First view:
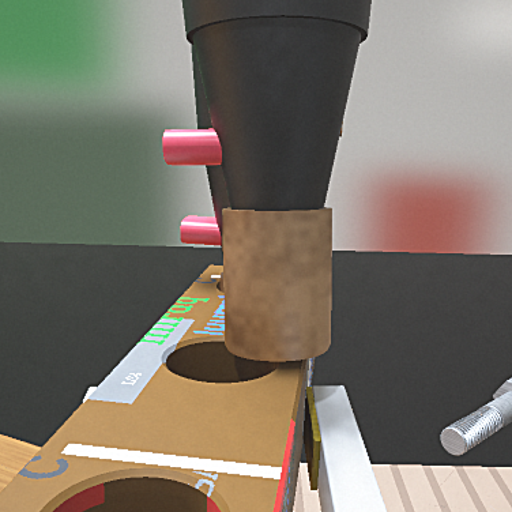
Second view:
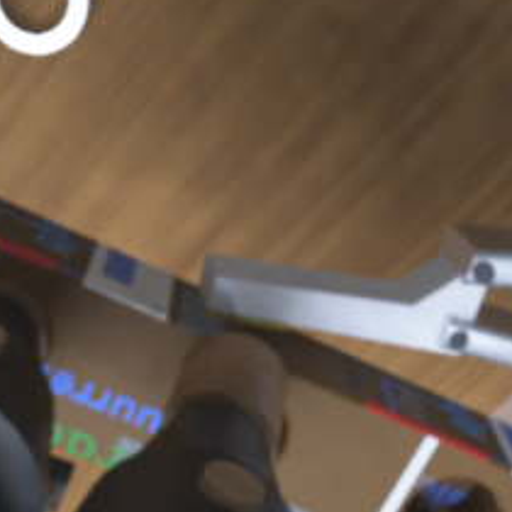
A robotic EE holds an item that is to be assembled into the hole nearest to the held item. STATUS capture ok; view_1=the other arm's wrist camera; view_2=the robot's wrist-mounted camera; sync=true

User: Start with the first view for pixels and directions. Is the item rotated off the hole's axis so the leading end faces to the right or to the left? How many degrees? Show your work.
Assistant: Leading end at (277, 346)
50 mm back along its center line: (276, 88)
If it were straight, that would be at (291, 86)
The difference has a component of 13.5 px to the left
At about 5.46 px/mm, that's 13.5 / 5.46 = 2.5 mm
Its tail end leans asin(2.5 / 50) = 3° that way, so its leading end points to the right
Answer: 3° right
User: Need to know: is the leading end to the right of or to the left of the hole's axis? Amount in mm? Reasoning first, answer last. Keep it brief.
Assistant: Leading end at (277, 346), hole at (221, 357)
Gap along the axis ≈ 1.4 mm
Pushed straight in, it lands at (277, 353)
Its miss has a component of 55.9 px to the right
Scale that way ≈ 5.01 px/mm
Offset = 55.9 / 5.01 = 11.2 mm
Answer: 11.2 mm right
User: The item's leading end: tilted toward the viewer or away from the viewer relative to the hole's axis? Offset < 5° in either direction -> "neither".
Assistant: toward
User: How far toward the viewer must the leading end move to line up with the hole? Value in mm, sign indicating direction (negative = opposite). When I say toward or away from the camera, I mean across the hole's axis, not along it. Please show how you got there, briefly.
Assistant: The first view: leading end at (277, 346), hole at (221, 357)
The second view: leading end at (234, 381), hole at (234, 432)
Let g be the gap along the axis, d the offset away from the first view's camera, and s the offset to the right in the first view
s ≈ 11.2 mm
In the first view it looks 2.4 mm out along the axis: 0.92 g + 0.39 d - 0.02 s = 2.4
In the second view it looks 0.2 mm across the axis (right is positive): -0.95 d + 0.3 s = 0.2
Solving: g = 1.4 mm, d = 3.3 mm
Answer: 3.3
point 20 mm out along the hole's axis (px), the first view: (223, 258)
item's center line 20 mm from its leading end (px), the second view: (221, 427)
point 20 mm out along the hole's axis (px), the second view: (234, 480)
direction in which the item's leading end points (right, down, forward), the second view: [0.11, -0.47, 0.88]
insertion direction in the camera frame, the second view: [-0.01, -0.46, 0.89]
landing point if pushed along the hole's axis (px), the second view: (234, 379)
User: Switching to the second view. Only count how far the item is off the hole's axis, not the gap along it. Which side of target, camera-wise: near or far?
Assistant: Near.
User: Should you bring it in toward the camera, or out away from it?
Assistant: Out away from it
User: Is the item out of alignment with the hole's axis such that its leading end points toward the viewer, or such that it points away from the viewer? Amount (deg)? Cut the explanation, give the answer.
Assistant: 1° toward
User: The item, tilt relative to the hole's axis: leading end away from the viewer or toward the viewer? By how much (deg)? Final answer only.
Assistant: 1° toward
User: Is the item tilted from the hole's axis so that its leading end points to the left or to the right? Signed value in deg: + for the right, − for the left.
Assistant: 7
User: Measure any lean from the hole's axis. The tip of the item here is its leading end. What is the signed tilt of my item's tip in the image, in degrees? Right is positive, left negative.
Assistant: 7°
